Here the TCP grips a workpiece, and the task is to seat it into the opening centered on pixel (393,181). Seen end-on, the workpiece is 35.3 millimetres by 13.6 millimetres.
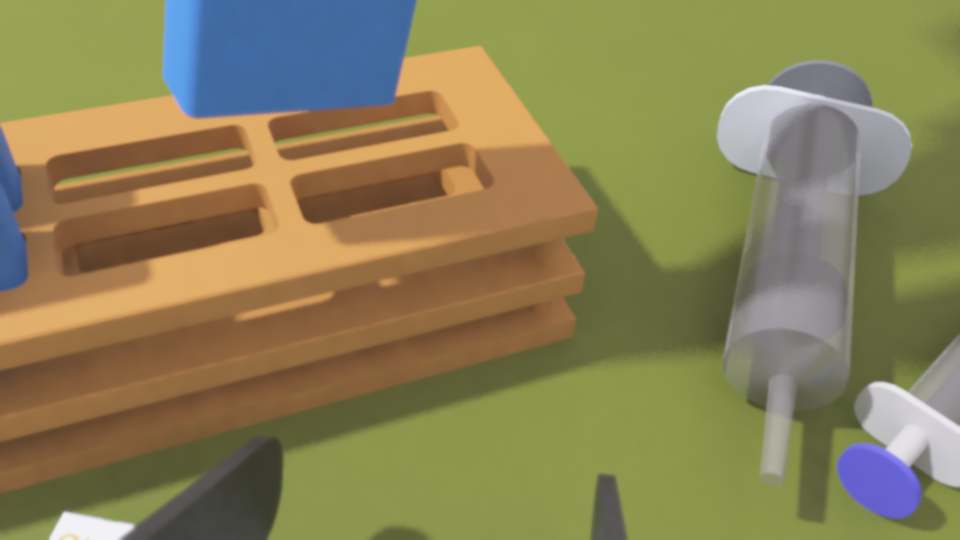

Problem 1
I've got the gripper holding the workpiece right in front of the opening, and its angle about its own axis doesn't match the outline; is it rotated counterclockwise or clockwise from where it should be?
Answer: It's rotated 8° counterclockwise from where it should be.
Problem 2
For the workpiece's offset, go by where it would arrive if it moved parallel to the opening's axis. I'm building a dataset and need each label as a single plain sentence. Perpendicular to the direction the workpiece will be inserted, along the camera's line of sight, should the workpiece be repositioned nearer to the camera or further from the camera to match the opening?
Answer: It should be repositioned further from the camera.
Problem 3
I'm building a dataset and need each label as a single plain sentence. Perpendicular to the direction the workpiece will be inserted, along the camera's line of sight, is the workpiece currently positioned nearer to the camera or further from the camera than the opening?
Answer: It is positioned nearer to the camera.
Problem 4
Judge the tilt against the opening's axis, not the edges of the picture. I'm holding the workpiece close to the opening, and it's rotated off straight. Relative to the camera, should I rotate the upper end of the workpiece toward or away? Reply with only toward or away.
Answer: toward
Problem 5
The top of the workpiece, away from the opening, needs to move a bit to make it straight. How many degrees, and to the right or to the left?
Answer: 12° to the left
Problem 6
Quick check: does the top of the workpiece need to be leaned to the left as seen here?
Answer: Yes.
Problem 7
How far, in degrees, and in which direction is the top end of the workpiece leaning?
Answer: 12° to the right
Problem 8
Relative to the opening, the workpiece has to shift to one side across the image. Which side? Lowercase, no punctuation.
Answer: right
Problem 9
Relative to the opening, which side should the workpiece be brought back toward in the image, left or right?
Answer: Right
